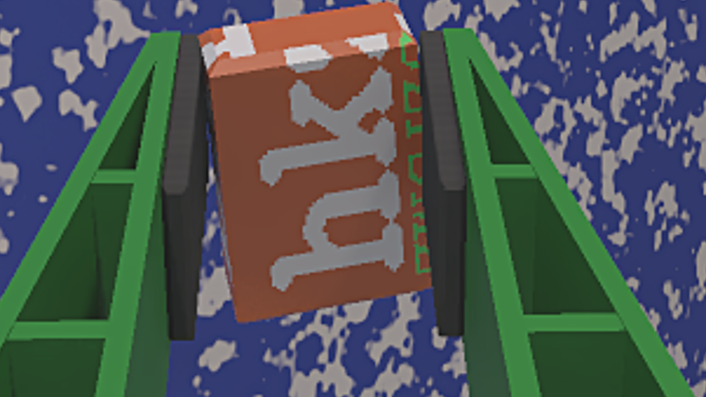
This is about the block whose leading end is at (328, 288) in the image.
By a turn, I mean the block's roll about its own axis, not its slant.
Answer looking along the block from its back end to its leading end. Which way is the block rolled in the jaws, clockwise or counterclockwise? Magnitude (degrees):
10° counterclockwise

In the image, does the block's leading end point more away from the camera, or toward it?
away

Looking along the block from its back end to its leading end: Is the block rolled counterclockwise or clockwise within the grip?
counterclockwise

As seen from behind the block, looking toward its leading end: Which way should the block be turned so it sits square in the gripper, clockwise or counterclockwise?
clockwise
